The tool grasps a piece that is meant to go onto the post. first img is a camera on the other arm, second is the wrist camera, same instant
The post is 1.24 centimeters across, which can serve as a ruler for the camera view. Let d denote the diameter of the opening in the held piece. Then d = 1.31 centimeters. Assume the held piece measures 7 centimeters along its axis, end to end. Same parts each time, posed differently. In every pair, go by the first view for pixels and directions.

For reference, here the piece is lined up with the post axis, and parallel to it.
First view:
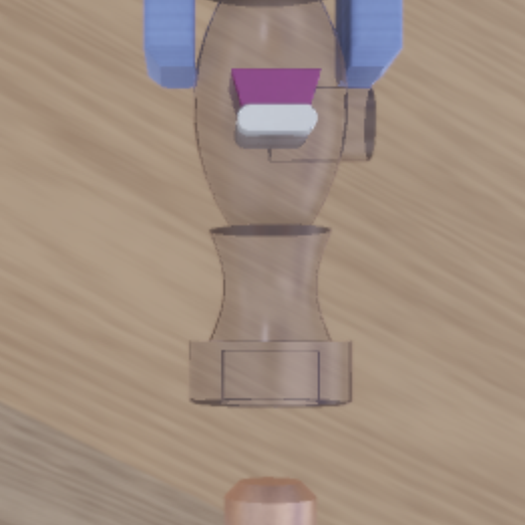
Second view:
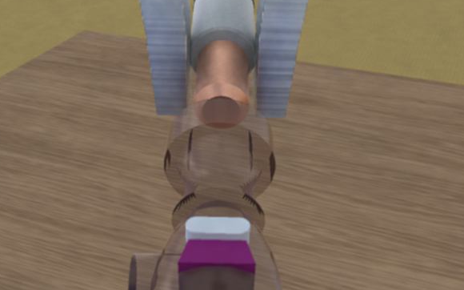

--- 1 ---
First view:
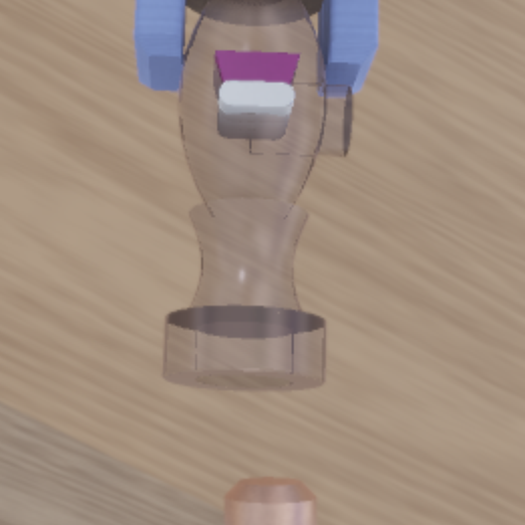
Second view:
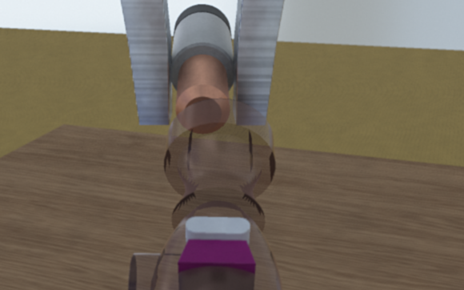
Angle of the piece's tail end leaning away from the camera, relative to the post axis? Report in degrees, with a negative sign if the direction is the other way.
9.8
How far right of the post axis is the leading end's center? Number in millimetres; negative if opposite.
-3.6
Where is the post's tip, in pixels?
[270, 481]

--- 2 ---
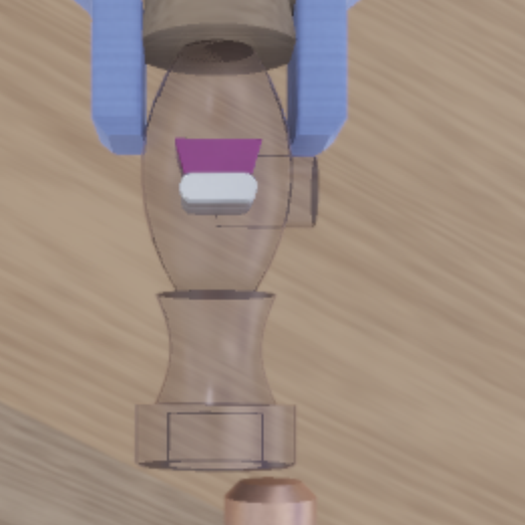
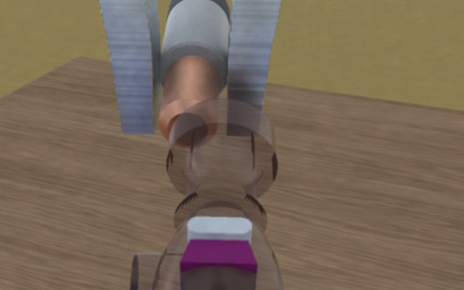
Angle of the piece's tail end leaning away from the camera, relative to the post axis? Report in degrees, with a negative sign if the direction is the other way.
2.5
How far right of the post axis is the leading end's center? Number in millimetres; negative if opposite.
-7.4
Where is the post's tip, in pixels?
[270, 481]

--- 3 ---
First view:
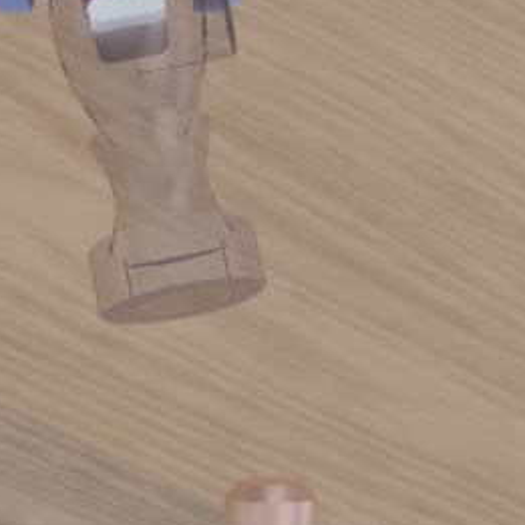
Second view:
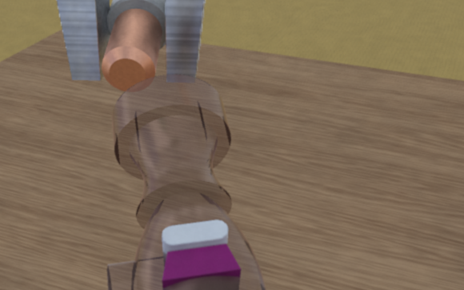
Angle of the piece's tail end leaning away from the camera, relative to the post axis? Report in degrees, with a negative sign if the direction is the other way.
9.8
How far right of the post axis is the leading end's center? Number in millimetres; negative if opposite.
-11.4
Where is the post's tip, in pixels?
[270, 481]
